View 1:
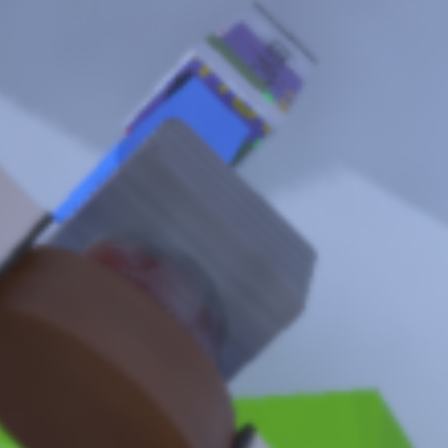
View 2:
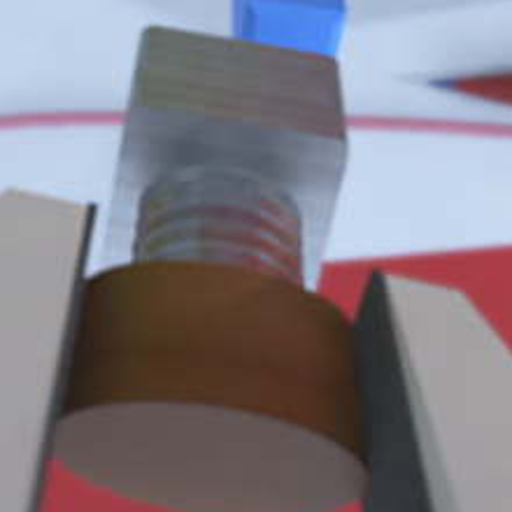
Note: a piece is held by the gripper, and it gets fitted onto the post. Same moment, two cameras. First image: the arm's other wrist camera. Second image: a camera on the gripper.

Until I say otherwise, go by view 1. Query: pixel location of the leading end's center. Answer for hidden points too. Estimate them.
(179, 252)
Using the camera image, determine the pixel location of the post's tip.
(120, 218)
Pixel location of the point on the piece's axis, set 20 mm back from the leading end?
(142, 319)
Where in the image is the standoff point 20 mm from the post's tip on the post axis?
(79, 265)
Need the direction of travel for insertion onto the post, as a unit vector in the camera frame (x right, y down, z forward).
[-0.08, -0.30, 0.95]
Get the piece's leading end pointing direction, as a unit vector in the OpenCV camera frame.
[-0.07, -0.35, 0.93]
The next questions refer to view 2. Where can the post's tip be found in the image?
(288, 54)
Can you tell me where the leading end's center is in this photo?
(224, 125)
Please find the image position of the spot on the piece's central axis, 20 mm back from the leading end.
(218, 254)
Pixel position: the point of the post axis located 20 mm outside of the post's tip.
(297, 174)
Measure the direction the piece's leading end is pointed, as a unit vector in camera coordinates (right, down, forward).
[0.01, -0.41, 0.91]
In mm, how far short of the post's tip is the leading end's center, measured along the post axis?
8.5 mm
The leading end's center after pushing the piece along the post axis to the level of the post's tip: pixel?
(224, 77)
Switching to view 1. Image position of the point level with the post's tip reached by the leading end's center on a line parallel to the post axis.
(191, 233)
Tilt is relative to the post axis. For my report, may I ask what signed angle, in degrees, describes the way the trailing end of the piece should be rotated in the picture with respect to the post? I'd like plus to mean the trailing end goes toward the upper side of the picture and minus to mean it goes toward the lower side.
+3°
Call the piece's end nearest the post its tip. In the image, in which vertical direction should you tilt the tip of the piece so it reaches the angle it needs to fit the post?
Down
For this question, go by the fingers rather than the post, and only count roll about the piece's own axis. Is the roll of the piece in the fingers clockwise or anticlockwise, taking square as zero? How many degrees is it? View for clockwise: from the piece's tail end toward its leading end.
4° anticlockwise
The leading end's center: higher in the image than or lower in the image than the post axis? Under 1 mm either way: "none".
Lower
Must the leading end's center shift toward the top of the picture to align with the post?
Yes
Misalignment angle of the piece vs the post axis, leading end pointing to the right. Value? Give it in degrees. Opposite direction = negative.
1
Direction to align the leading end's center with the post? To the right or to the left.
Left
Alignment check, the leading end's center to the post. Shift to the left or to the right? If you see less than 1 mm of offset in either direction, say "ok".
Left
